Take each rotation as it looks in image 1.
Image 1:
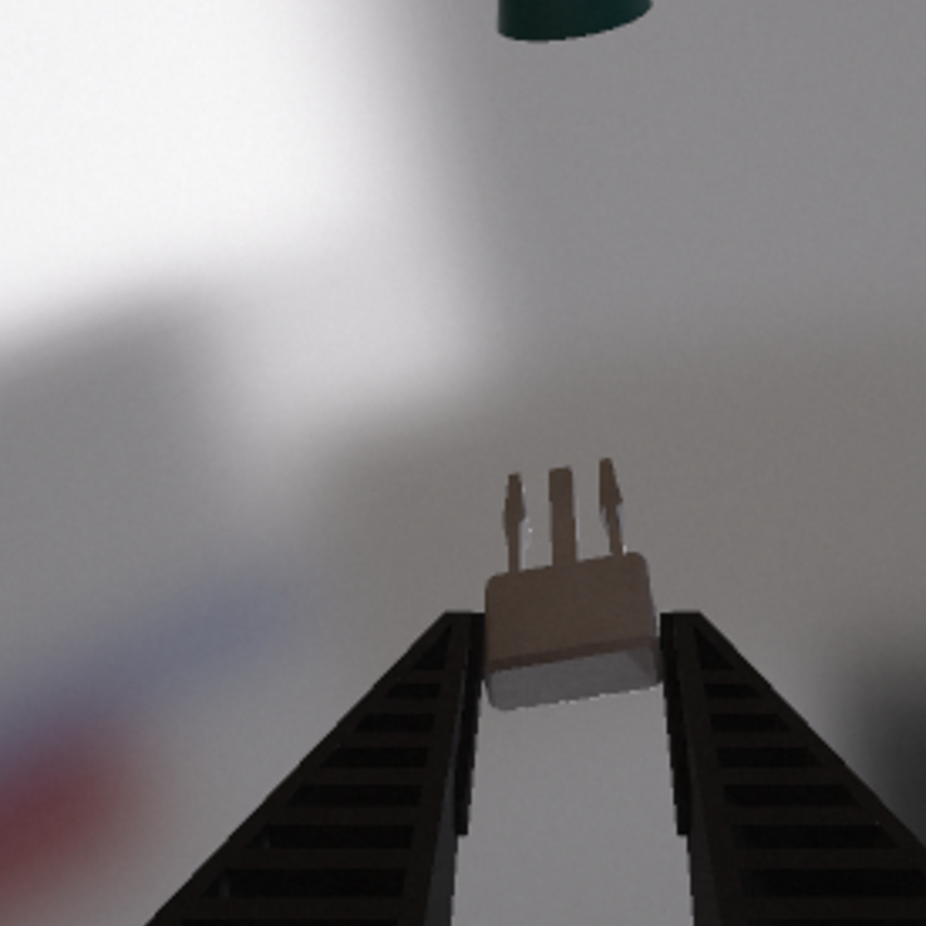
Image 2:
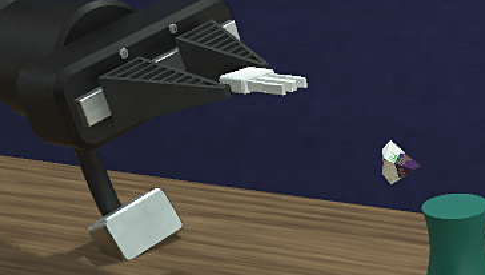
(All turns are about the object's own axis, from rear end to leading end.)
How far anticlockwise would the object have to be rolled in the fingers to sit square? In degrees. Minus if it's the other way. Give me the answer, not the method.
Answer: -9.5
